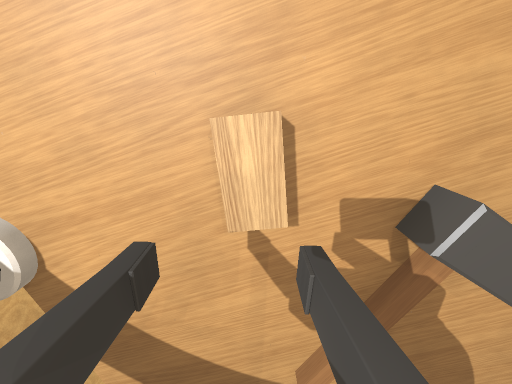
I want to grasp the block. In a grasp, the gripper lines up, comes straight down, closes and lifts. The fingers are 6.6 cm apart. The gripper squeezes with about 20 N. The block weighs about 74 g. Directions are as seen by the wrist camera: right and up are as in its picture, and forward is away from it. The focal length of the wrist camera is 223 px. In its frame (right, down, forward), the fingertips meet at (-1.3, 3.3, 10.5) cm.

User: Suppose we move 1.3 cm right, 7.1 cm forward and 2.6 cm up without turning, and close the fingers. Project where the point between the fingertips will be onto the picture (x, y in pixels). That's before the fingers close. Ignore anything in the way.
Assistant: (255, 200)

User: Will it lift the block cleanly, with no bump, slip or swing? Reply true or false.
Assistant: true

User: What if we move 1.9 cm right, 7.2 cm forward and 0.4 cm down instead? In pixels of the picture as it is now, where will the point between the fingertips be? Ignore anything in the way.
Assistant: (263, 238)

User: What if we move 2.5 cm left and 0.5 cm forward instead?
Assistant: (178, 258)

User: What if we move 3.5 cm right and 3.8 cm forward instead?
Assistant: (290, 243)

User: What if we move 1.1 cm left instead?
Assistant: (204, 261)
